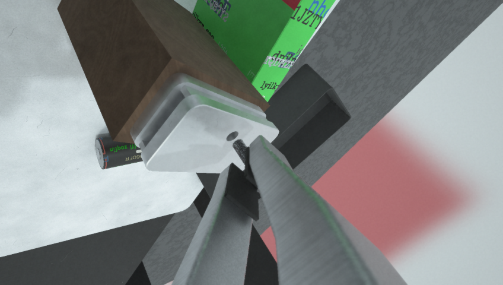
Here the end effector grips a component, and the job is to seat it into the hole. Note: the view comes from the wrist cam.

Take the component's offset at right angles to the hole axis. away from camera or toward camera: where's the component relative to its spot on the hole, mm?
toward camera, 3 mm
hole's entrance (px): (232, 136)
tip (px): (237, 142)
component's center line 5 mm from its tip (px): (242, 150)
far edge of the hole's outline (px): (234, 139)
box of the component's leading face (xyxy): [232, 138, 242, 146]
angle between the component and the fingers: 48°
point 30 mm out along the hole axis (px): (265, 182)
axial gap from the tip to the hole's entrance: 6 mm
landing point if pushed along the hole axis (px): (231, 134)
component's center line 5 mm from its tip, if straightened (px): (242, 150)
